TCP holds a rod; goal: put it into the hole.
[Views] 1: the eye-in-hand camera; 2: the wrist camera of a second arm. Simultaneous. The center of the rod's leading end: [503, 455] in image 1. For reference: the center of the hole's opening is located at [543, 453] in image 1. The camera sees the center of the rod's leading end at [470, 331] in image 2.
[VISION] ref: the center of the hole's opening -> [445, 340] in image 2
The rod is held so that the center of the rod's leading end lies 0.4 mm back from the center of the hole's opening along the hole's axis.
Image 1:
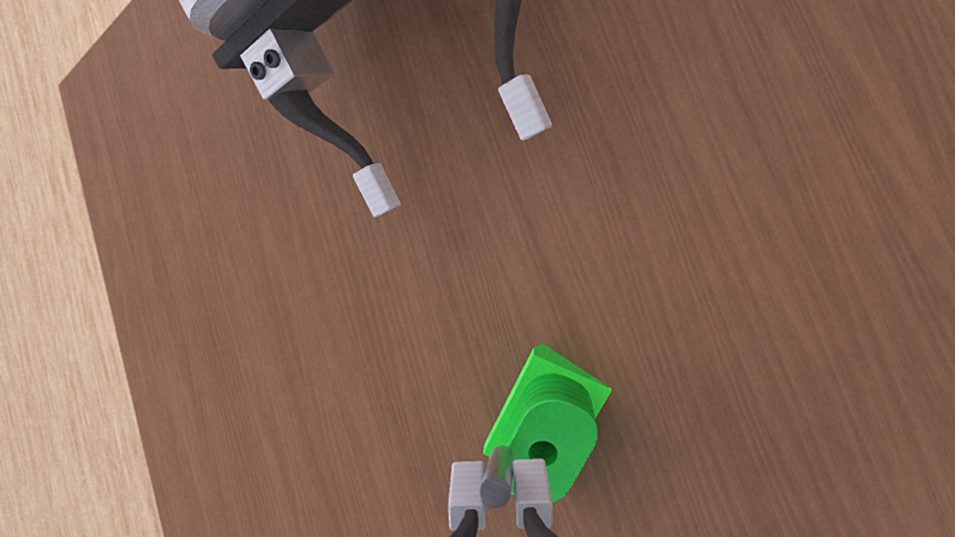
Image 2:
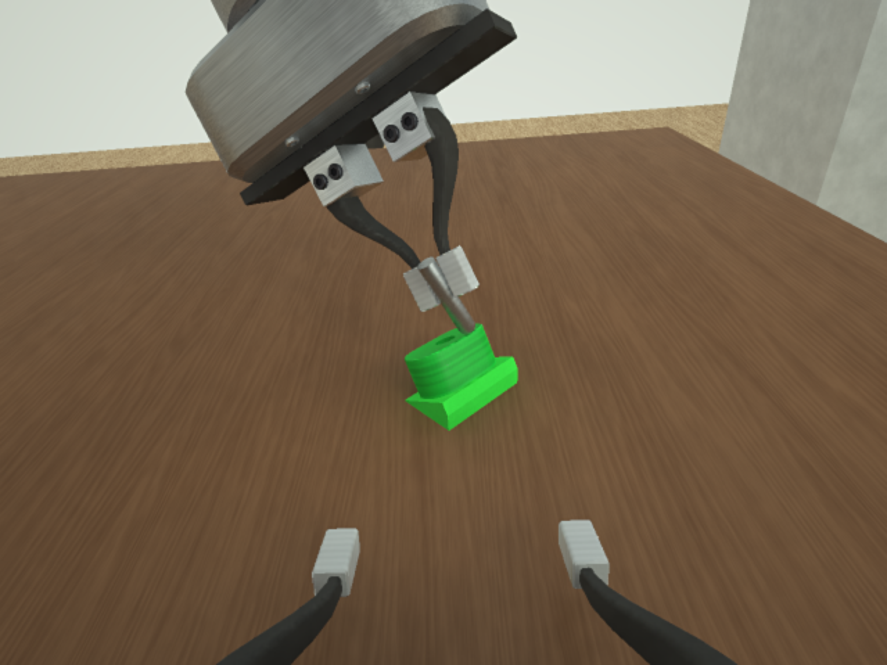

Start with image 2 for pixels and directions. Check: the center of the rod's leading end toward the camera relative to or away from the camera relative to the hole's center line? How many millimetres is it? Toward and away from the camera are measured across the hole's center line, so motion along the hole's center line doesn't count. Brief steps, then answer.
Image 2: tip at [470, 331], hole at [445, 340]
Image 1: tip at [503, 455], hole at [543, 453]
Let g be the gap along the axis, d the offset away from image 2's camera, and s the offset to the right in image 2
s ≈ 10.8 mm
In image 2 it looks -0.7 mm out along the axis: 0.98 g + 0.2 d - 0.01 s = -0.7
In image 1 it looks 0.5 mm out along the axis: 0.57 g + 0.73 d + 0.39 s = 0.5
Solving: g = 0.5 mm, d = -5.5 mm
Answer: Toward, 5.5 mm
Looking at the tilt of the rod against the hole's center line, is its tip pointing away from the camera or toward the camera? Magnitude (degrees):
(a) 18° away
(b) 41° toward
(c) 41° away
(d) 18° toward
a
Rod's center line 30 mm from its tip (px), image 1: [496, 485]
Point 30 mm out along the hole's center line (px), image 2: [418, 273]
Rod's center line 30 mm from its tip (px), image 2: [432, 274]
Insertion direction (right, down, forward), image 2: [0.37, 0.91, 0.19]
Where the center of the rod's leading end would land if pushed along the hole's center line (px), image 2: [470, 332]
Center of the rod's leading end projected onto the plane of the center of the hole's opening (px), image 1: [503, 454]
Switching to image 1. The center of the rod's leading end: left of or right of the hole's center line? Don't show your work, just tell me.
Left
